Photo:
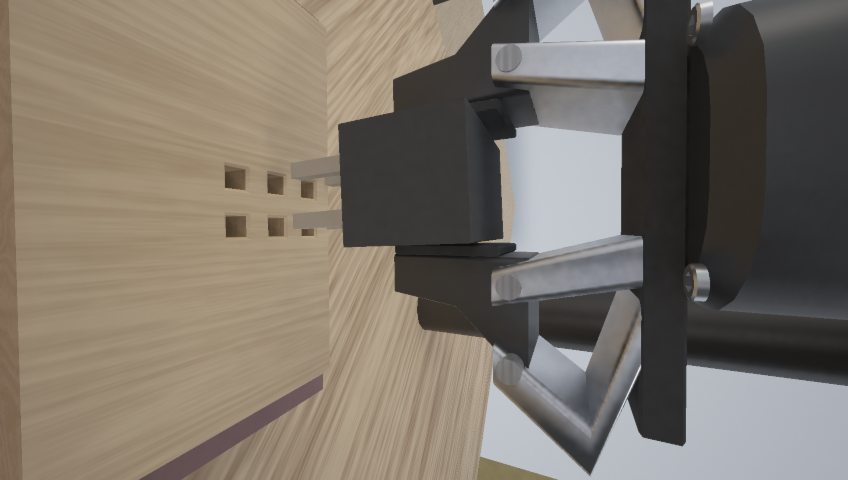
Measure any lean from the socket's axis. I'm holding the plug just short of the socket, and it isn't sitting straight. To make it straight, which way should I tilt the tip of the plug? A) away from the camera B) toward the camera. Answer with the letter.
A
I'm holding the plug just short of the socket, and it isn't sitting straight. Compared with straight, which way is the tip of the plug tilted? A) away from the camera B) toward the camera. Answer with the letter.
B
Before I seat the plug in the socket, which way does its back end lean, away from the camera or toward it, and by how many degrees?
Away from the camera, by 3 degrees.
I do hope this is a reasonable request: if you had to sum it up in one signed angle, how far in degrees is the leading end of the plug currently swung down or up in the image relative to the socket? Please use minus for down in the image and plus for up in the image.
-2°
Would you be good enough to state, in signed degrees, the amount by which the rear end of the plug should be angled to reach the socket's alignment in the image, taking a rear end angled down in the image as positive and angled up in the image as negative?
+2°
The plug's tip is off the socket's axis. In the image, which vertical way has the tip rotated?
Down
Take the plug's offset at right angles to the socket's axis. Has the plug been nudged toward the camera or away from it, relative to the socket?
Away from it
